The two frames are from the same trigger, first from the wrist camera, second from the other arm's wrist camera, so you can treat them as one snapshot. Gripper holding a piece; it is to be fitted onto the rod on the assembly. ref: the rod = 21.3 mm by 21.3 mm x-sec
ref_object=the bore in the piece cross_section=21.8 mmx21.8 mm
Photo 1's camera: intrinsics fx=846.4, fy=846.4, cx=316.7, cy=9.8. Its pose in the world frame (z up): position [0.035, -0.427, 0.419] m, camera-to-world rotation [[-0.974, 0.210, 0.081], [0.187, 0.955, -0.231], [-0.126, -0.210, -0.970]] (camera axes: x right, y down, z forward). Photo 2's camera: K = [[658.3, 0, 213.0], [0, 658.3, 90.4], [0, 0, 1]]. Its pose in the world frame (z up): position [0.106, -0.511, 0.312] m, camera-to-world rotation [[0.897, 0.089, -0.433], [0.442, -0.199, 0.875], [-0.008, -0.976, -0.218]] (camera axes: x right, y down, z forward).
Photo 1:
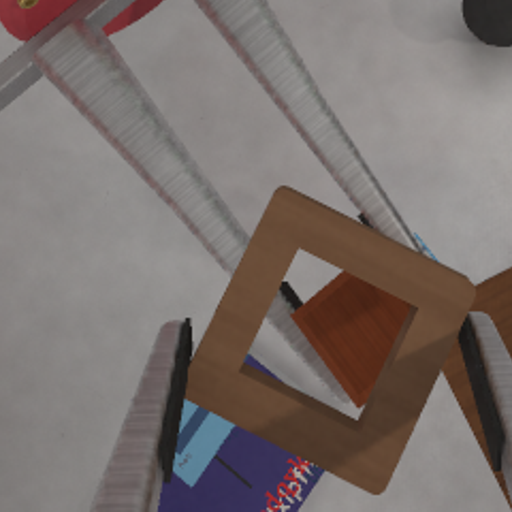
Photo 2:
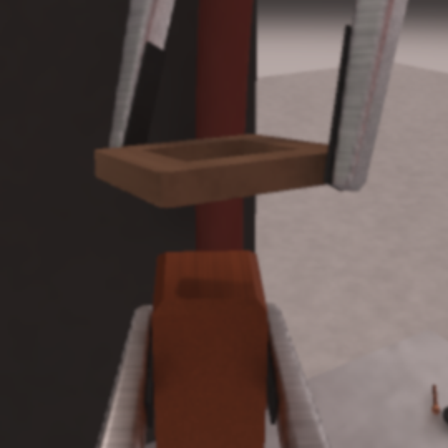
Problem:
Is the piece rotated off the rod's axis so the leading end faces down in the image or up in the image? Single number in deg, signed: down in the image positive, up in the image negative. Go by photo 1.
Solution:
-9
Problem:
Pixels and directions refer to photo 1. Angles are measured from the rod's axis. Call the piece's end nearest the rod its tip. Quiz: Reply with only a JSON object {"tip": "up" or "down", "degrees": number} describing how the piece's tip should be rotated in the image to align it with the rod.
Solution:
{"tip": "down", "degrees": 9}
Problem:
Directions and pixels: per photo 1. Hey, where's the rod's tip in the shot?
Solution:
(364, 326)
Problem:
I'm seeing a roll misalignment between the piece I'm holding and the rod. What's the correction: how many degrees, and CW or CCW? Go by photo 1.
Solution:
24° CW
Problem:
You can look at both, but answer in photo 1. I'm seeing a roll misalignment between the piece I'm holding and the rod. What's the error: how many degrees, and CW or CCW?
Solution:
24° CCW
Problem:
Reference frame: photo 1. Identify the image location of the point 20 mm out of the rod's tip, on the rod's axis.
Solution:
(351, 339)
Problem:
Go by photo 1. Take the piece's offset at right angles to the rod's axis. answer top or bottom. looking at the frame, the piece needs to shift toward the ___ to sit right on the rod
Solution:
bottom
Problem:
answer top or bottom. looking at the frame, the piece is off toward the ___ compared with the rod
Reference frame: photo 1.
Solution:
top
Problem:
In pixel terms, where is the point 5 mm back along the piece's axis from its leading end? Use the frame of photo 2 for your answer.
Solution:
(217, 151)
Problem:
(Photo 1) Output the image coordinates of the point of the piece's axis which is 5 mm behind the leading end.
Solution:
(328, 339)
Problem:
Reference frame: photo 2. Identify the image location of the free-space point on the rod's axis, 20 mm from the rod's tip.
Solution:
(208, 179)
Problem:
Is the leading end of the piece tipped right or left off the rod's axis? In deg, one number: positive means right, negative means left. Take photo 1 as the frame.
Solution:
-10
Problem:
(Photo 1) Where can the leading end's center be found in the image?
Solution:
(328, 330)
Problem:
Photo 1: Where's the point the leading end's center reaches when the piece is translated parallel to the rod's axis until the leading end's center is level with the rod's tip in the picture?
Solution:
(345, 317)
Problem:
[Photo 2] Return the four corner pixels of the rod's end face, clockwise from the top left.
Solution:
(166, 252), (248, 250), (256, 297), (163, 299)
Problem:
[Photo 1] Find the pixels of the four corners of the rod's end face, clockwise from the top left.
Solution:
(302, 318), (370, 260), (428, 335), (358, 395)
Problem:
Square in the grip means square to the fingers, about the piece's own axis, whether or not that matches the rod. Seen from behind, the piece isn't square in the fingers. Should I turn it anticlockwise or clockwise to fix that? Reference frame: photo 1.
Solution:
anticlockwise
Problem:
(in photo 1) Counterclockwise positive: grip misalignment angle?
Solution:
-28°
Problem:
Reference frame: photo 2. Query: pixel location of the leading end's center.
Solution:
(218, 178)
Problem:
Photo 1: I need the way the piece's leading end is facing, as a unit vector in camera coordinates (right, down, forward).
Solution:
[-0.02, 0.09, 1.00]
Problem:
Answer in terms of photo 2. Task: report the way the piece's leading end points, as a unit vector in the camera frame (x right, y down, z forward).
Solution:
[0.05, 1.00, 0.03]
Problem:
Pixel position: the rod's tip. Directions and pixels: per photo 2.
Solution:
(208, 273)
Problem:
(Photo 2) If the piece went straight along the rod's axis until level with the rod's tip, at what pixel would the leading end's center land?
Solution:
(218, 283)
